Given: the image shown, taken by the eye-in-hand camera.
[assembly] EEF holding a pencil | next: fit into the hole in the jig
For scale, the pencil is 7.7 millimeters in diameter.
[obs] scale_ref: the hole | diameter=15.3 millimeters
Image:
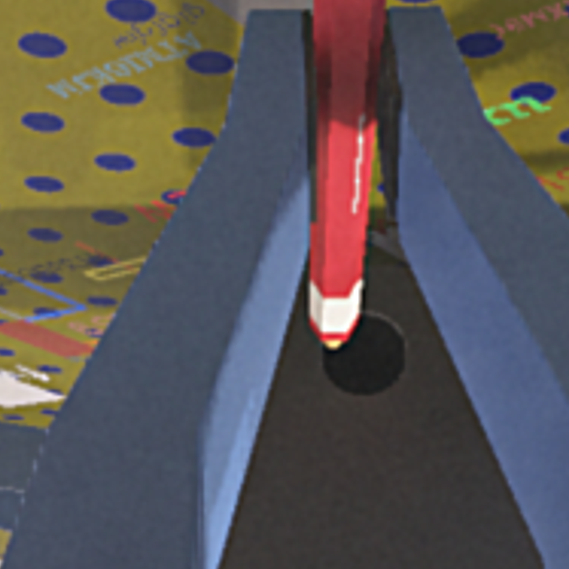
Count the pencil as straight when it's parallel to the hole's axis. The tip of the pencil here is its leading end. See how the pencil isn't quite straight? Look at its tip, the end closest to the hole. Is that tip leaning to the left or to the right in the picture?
Left
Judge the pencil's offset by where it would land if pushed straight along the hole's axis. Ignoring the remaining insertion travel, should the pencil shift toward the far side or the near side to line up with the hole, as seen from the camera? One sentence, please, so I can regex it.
It should shift toward the far side.
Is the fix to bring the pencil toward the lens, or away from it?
Away from the lens, 1.1 mm.
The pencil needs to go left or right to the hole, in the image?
Right
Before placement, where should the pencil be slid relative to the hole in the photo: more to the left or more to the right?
It should be slid more to the right.
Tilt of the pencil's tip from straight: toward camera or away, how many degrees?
Toward, 3.9°
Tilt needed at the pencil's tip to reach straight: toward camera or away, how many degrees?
Away, 3.9°
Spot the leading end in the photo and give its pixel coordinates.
(331, 346)
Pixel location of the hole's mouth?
(363, 353)
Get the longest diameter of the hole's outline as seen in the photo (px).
86 px
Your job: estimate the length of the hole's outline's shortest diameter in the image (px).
80 px
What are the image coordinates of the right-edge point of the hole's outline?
(406, 352)
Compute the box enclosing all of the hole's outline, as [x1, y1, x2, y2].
[321, 313, 406, 393]
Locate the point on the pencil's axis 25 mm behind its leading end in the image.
(334, 289)
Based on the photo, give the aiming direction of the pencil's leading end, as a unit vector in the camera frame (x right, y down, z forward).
[0.01, 0.62, 0.79]
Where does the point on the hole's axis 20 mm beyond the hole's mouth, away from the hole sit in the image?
(364, 317)
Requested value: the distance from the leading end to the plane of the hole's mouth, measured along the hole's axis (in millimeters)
7.7 mm
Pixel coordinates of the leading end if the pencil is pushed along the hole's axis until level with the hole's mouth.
(332, 359)
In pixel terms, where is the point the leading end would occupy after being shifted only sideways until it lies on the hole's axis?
(364, 340)
